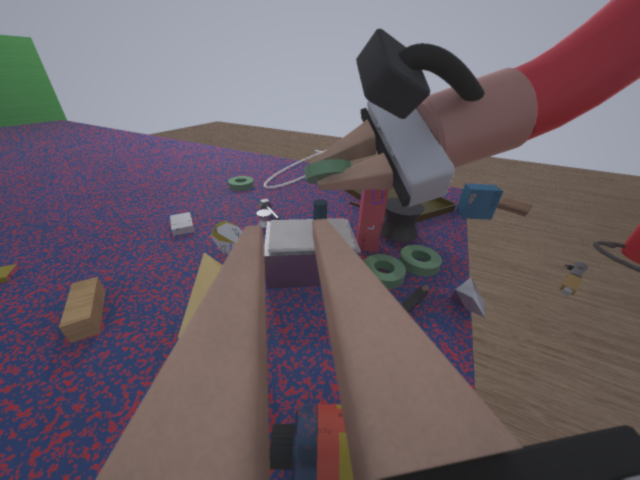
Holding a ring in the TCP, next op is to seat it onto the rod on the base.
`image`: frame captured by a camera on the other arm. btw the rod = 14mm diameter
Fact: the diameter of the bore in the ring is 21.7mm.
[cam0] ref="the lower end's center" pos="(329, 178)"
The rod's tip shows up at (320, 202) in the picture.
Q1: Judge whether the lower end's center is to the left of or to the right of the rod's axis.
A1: right
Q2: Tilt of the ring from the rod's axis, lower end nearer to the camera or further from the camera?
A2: nearer
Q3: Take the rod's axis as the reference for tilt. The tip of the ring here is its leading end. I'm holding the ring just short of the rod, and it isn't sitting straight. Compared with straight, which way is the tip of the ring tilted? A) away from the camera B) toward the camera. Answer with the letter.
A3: B
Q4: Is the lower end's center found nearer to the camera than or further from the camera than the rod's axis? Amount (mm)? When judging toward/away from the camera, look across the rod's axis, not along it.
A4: Unclear from this view: probably between 5 mm nearer and 5 mm further. I'd look again from closer, or from another side.
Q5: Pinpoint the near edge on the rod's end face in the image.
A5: (320, 205)
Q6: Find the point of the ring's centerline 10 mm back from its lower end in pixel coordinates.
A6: (328, 168)
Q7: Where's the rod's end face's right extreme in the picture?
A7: (327, 202)
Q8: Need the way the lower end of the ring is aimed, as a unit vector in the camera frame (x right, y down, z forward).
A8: [0.09, 0.99, -0.04]
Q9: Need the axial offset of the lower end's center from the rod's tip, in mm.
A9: 23
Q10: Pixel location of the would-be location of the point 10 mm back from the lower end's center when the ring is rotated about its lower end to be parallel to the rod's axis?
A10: (330, 168)
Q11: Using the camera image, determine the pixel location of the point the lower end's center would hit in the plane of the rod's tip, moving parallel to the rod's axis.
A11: (328, 201)
